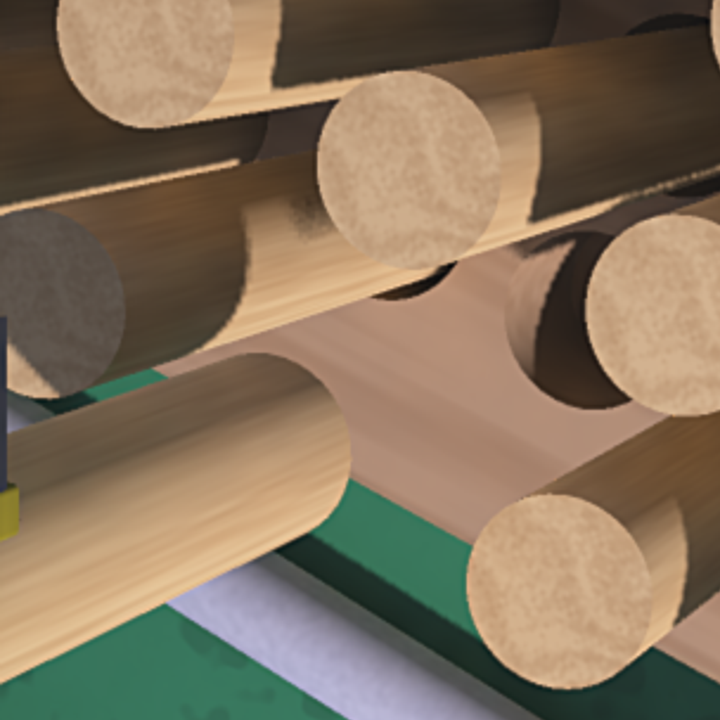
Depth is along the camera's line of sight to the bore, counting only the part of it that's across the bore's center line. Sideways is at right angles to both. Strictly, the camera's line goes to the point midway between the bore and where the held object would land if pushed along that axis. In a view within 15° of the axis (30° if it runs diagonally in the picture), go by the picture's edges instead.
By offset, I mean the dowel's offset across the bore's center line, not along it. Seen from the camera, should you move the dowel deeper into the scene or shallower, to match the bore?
Shallower
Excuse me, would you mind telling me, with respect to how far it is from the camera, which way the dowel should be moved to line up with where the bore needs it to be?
Nearer the camera
